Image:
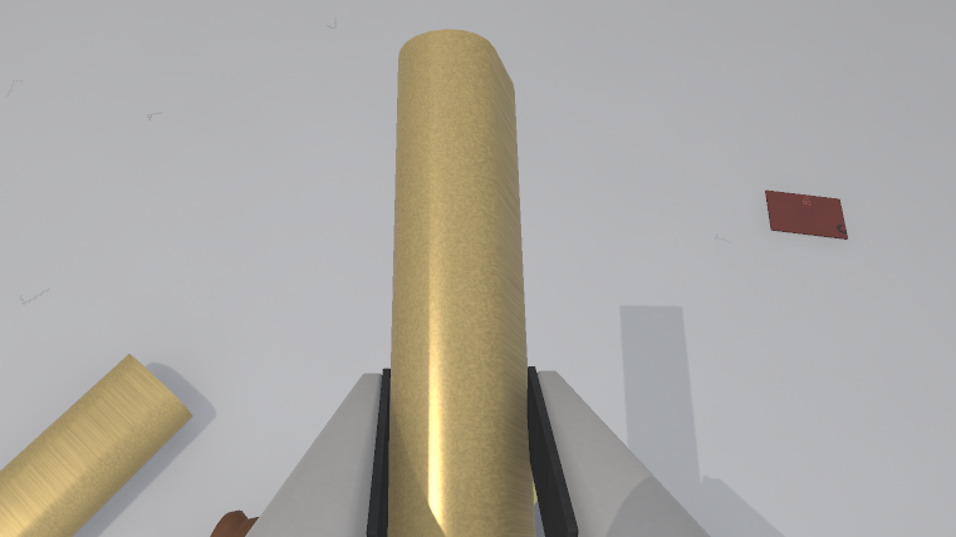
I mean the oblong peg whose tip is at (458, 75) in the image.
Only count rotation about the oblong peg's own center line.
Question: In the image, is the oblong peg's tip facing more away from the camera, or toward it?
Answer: away
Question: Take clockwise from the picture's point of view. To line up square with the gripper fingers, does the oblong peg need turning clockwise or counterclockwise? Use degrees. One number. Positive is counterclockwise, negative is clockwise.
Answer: -20
